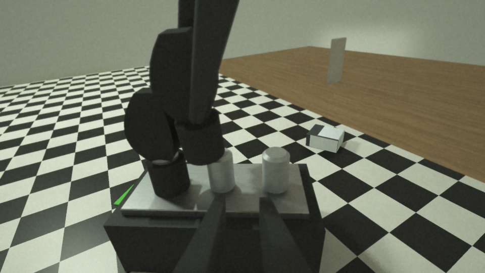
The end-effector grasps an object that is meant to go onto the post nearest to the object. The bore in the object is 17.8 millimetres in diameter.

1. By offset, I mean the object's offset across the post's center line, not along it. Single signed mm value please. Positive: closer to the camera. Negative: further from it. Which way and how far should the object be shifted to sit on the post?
-2.3
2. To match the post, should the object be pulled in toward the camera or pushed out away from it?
Pushed out
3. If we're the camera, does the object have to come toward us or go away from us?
away from us
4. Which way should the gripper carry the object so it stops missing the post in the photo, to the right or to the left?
It should carry it to the right.
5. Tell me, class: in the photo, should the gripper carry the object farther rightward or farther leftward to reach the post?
It should carry it farther rightward.
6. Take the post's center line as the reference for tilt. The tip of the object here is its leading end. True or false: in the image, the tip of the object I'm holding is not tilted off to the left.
True
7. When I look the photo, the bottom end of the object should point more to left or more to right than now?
left
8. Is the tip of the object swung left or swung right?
It's swung right.
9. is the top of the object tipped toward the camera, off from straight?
yes
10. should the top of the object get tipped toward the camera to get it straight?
no
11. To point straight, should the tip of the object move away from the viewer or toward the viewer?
toward
